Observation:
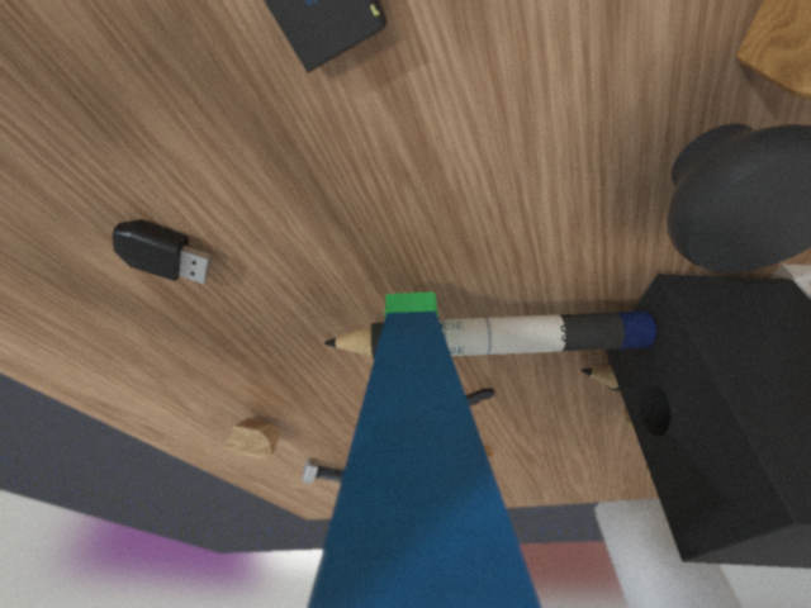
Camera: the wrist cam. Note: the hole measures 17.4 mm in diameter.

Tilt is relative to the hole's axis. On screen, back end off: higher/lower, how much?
Lower, 5°
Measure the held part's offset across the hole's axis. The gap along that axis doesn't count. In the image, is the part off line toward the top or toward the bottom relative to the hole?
Toward the top
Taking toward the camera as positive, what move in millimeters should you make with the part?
1.2 mm
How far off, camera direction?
1.2 mm too far from the camera.
